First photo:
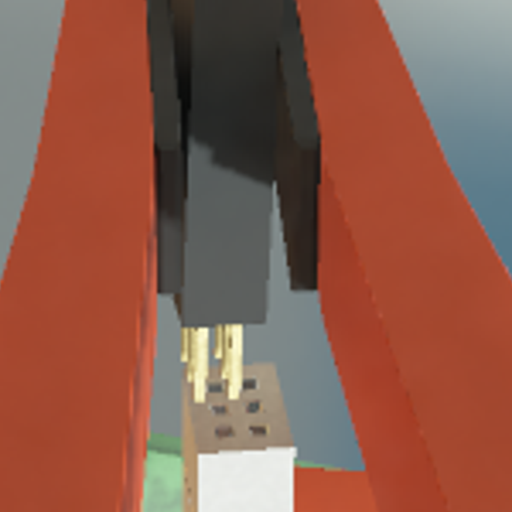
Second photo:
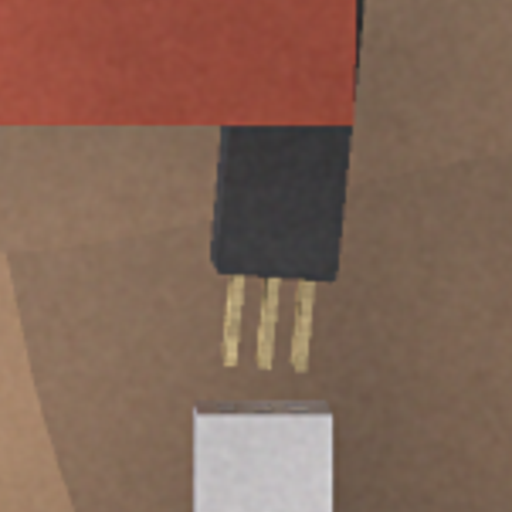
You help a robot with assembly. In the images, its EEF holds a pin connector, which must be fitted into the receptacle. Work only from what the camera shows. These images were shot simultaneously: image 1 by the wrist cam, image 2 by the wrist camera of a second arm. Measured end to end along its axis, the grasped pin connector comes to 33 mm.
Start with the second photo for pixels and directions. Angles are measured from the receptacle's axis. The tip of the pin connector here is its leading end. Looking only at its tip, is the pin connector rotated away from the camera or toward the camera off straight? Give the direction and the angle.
Away from the camera, 3°
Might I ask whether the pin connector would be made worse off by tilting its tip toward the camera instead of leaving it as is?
No
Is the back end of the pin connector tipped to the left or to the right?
right
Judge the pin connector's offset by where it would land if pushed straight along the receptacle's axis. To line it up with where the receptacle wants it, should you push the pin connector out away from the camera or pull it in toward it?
Pull in
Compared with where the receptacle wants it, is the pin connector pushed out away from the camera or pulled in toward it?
Pushed out
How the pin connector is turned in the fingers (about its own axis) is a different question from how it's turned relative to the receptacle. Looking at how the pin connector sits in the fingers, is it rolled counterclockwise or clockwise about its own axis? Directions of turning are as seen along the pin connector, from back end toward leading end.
counterclockwise
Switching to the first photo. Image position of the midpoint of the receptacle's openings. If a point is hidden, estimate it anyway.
(236, 407)
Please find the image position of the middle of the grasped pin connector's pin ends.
(209, 376)
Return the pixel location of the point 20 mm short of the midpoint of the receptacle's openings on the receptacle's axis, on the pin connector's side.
(238, 176)
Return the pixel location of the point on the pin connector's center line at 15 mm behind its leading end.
(217, 193)
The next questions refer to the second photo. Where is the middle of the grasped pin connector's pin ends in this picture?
(263, 364)
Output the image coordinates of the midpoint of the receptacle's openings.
(262, 407)
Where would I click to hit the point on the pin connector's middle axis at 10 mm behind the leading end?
(276, 227)
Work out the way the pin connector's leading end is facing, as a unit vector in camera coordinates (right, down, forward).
[-0.08, 0.98, 0.20]
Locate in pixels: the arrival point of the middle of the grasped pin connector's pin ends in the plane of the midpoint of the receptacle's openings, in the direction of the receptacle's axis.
(263, 402)
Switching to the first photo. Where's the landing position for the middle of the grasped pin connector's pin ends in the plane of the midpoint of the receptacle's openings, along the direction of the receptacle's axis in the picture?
(209, 407)
